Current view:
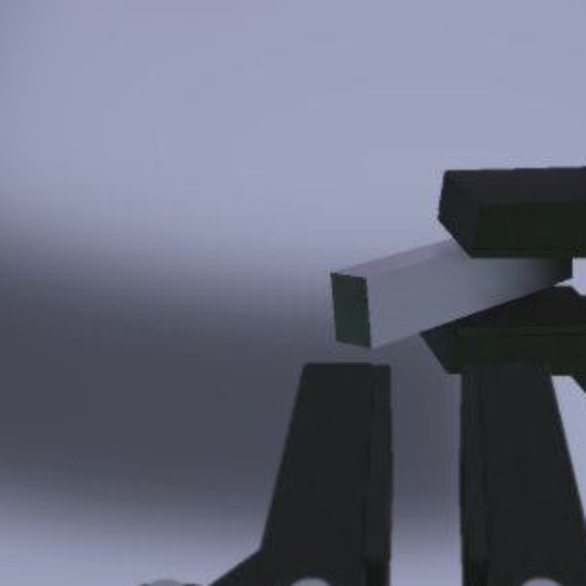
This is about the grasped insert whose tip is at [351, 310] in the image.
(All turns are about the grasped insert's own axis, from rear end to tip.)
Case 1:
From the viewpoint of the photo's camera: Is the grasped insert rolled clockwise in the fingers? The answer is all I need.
No

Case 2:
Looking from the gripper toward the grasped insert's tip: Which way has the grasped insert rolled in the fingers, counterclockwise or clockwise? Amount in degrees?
Clockwise, 16°
